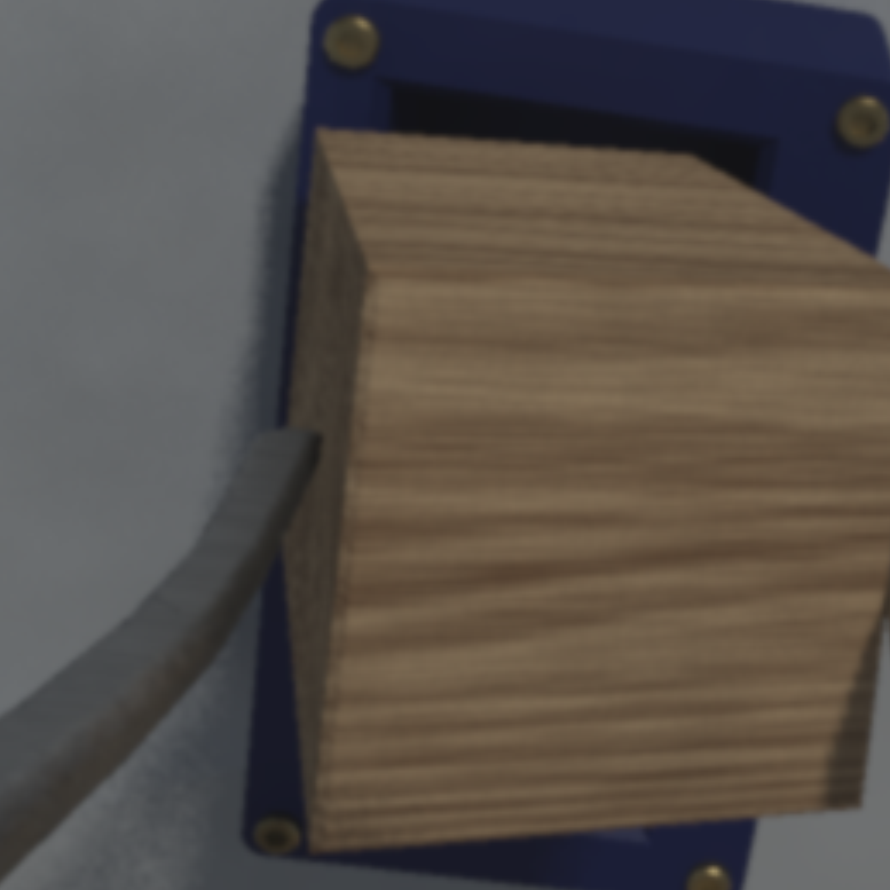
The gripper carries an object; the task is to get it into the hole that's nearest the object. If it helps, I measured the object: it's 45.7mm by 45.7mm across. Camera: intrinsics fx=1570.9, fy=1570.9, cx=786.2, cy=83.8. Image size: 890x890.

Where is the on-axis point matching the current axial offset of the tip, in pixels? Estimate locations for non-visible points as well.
(542, 330)

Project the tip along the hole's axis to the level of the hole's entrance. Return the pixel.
(503, 285)

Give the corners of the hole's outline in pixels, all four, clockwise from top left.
(388, 93), (761, 150), (703, 471), (354, 423)

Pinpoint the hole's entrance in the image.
(552, 290)

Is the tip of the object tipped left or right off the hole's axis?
Left

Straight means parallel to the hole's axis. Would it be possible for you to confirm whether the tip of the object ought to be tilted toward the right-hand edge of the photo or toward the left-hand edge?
It ought to be tilted toward the right-hand edge.

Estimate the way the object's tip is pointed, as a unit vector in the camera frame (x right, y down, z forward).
[-0.33, -0.11, 0.94]

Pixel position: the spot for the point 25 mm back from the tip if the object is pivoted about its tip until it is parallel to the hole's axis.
(456, 430)

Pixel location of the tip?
(490, 324)

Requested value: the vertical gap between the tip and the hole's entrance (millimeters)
11.2

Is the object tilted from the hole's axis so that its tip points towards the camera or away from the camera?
Away

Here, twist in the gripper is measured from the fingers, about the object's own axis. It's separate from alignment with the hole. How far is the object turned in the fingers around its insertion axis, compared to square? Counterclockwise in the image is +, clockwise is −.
2°

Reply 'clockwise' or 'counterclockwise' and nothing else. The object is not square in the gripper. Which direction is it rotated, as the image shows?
counterclockwise

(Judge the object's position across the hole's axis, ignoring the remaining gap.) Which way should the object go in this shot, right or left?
It should go right.

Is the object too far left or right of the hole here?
left
